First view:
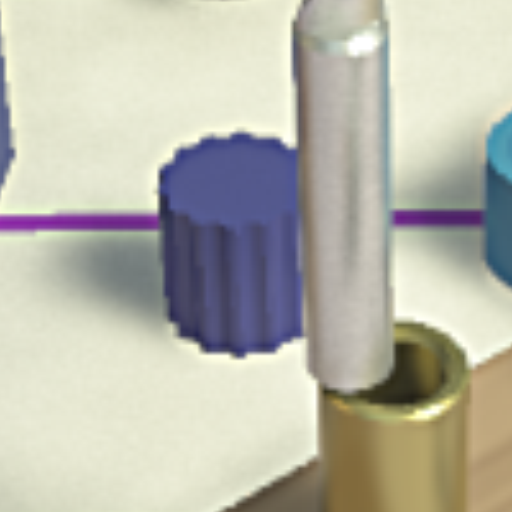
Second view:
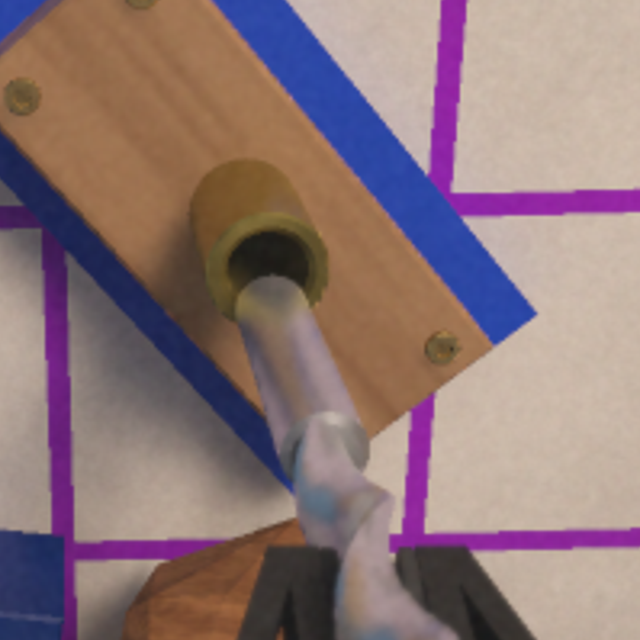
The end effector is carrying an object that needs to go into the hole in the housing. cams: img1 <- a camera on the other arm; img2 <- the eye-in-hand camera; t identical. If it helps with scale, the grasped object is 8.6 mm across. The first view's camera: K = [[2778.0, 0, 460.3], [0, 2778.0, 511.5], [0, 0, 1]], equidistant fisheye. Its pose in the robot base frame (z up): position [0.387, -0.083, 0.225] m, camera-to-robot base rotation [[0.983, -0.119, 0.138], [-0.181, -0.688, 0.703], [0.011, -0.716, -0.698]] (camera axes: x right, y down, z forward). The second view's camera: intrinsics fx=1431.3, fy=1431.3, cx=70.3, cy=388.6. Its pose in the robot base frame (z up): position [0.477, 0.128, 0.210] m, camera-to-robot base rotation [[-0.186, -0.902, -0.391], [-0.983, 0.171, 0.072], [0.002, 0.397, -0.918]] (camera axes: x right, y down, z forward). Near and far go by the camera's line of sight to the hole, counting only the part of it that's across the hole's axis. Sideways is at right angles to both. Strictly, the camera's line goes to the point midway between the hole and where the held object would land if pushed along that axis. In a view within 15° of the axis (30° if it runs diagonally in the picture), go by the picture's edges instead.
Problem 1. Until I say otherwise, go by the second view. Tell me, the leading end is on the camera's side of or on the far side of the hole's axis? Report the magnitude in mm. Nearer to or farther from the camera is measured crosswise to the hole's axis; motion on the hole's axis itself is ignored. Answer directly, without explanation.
4.0 mm to the far side
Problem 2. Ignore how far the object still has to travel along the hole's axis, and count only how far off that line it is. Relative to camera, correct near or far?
Near
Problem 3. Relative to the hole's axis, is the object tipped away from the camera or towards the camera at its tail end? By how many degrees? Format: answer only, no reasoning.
0°
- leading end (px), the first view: x=349, y=367
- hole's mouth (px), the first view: x=393, y=366
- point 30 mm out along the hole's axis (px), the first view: x=391, y=113
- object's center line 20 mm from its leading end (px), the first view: x=344, y=203
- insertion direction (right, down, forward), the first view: [-0.01, 0.72, 0.70]
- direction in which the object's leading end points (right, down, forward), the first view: [-0.01, 0.71, 0.70]
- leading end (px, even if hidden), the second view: x=270, y=307
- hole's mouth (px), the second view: x=268, y=273
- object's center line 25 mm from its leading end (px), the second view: x=301, y=391
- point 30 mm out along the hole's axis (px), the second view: x=306, y=370
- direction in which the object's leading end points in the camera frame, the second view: [0.00, -0.40, 0.92]
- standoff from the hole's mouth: 0.2 mm
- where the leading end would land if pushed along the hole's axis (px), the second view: x=269, y=306
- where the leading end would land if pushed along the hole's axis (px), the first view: x=349, y=369
